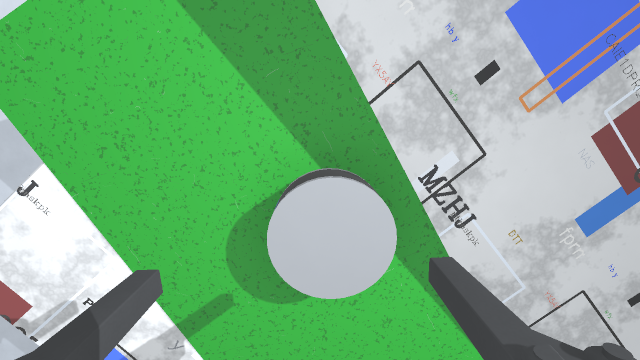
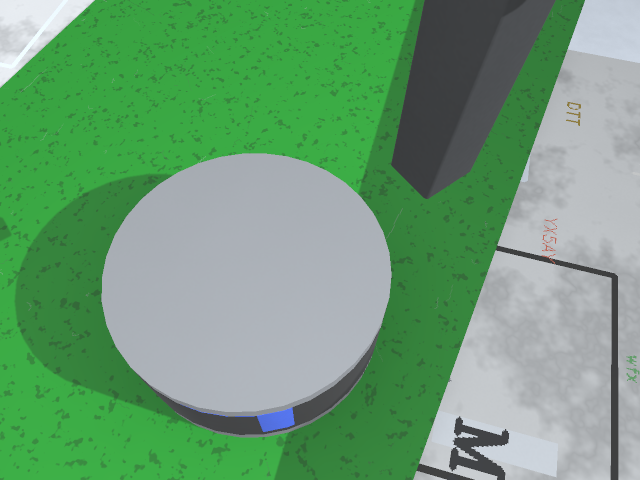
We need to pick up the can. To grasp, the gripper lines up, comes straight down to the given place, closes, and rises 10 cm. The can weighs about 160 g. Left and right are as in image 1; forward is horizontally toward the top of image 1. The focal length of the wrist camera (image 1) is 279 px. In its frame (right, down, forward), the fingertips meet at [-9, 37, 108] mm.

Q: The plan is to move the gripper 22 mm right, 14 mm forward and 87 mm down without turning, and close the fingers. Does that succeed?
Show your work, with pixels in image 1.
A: Open fingertips: [259, 189] and [411, 183]
Their height above the table: 20 mm
Way in: clear.
The fingers overlap it by 15 mm from their tips.
They meet a corner or a slope.
That's too steep for friction to hold.
Answer: No.
